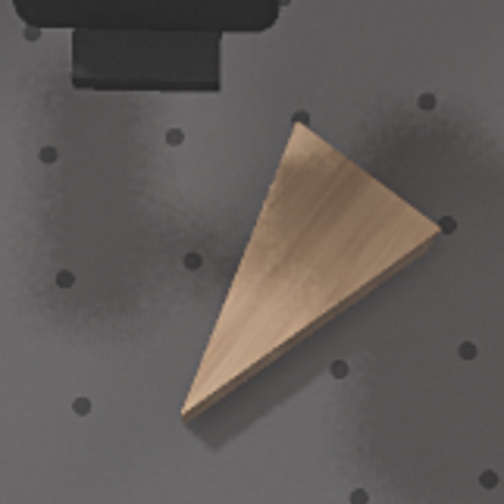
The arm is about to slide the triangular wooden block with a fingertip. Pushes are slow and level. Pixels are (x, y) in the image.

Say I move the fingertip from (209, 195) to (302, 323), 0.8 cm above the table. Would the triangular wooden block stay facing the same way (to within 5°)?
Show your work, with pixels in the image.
In the image, it goes mostly down.
The center of mass is at (303, 264). Projected to the push's height, it's at (302, 269).
The push's line passes left of the center of mass.
Pushing down, left of the center of mass, turns it counterclockwise.
Answer: No
